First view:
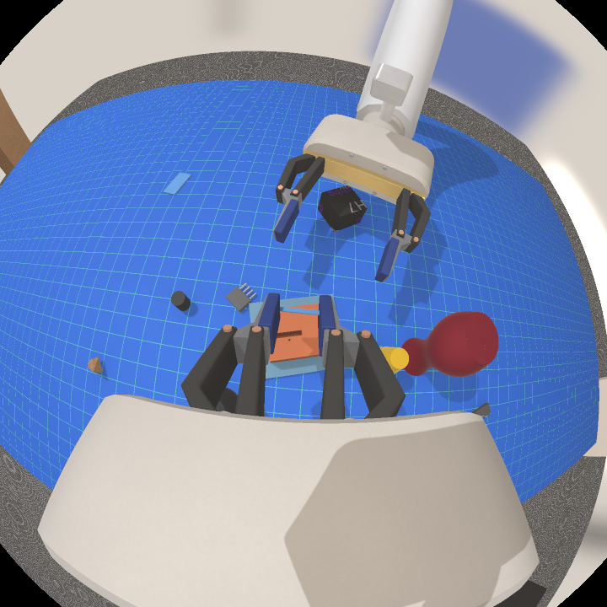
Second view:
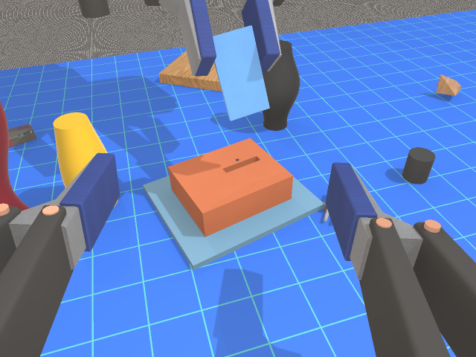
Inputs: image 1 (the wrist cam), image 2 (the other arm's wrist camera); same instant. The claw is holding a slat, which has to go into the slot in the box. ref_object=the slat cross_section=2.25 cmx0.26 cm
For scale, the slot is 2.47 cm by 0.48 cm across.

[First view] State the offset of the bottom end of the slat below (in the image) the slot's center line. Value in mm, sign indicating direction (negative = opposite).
-10.0
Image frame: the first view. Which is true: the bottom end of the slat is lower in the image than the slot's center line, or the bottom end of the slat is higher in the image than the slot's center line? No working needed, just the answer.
Higher
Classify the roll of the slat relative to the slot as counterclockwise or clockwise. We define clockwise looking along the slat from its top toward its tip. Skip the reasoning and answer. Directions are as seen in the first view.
Clockwise
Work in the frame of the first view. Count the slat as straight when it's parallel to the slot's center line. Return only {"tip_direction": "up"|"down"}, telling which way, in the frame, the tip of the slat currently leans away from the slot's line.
{"tip_direction": "up"}
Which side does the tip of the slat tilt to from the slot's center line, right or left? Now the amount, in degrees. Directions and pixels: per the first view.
7.0° left
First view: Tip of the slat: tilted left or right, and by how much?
Left by 7.0°
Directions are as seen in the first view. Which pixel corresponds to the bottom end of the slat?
[290, 310]
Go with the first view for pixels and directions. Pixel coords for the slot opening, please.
[288, 334]
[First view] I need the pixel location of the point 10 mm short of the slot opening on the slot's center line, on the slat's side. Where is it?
[289, 332]
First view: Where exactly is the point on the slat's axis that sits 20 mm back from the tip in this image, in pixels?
[295, 310]
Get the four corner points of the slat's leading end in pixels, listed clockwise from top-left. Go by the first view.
[275, 307], [304, 310], [304, 314], [275, 310]
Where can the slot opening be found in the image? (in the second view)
[241, 164]
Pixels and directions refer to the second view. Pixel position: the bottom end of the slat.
[249, 114]
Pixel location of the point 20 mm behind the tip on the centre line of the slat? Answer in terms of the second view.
[240, 77]
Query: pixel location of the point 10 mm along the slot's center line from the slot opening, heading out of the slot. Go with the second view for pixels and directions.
[241, 151]
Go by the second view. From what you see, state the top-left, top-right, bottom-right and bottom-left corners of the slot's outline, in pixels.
[222, 168], [256, 156], [260, 159], [226, 173]
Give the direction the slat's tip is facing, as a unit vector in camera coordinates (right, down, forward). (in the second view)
[0.24, 0.88, 0.42]
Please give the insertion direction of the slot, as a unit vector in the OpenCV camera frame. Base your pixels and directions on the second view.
[0.02, 0.78, 0.62]
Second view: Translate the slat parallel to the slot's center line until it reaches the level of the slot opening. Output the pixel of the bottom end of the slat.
[250, 173]
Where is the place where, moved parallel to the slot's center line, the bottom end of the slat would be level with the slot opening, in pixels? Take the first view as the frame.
[287, 323]
